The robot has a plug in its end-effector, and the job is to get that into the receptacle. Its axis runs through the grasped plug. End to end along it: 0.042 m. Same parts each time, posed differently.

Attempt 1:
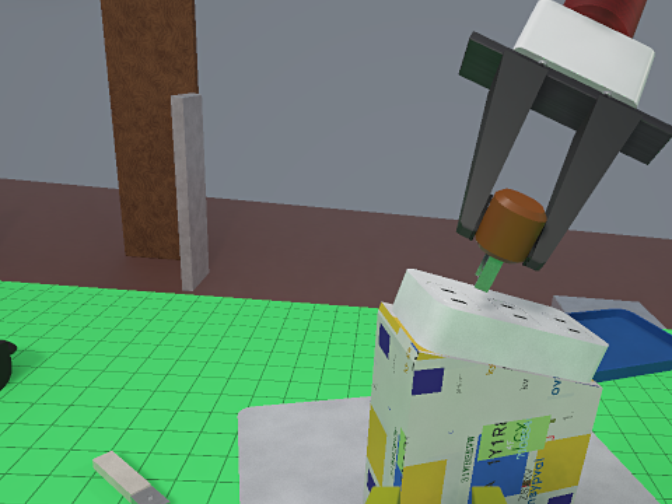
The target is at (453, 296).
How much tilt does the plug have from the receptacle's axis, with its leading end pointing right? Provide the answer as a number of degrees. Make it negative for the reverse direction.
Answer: -4
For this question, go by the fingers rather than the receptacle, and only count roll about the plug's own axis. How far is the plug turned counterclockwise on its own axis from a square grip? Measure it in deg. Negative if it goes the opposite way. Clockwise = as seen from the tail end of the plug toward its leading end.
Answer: +6
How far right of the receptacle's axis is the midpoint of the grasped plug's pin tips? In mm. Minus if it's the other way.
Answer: +9.2
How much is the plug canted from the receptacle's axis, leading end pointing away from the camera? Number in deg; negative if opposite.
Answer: +13

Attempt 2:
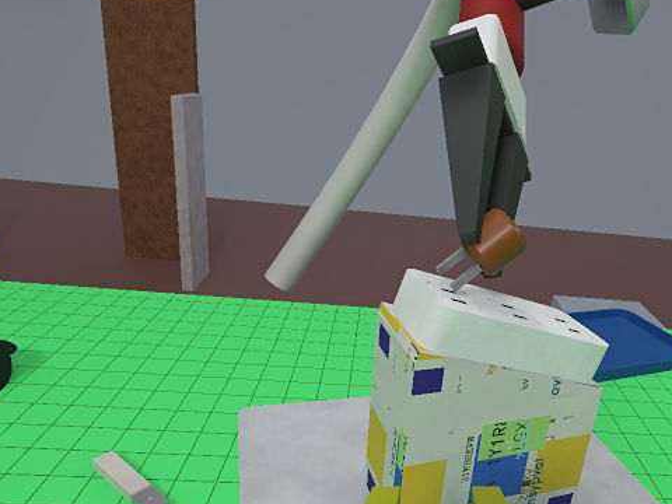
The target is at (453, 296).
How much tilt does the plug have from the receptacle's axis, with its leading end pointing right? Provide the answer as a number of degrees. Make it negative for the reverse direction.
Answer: -29
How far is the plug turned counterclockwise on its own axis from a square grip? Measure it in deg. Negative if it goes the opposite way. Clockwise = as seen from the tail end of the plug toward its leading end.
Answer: +4
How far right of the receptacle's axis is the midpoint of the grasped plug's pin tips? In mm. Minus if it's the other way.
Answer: -6.7
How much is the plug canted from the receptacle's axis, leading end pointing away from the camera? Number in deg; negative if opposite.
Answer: -15

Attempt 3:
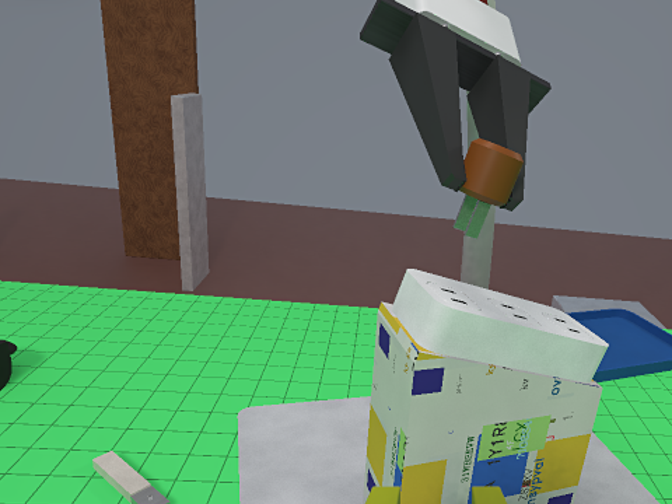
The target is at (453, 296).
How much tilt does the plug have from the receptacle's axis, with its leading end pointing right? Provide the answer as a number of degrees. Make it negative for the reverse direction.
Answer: 0
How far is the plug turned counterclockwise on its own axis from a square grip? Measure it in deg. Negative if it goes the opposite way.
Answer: 0
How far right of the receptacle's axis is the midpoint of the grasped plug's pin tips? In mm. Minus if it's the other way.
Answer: -6.5
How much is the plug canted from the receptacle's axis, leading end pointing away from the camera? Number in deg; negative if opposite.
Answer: 0

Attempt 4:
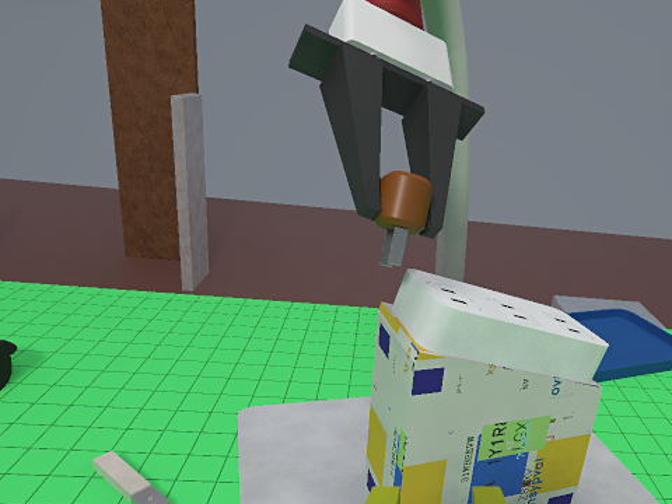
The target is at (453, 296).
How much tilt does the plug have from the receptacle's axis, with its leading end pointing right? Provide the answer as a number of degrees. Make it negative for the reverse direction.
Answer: +10
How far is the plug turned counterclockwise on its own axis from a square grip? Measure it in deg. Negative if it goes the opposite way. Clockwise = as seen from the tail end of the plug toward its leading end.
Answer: -8
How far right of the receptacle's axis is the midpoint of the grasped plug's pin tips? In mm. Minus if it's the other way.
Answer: -32.9
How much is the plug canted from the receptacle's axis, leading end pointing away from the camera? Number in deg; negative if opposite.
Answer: -19
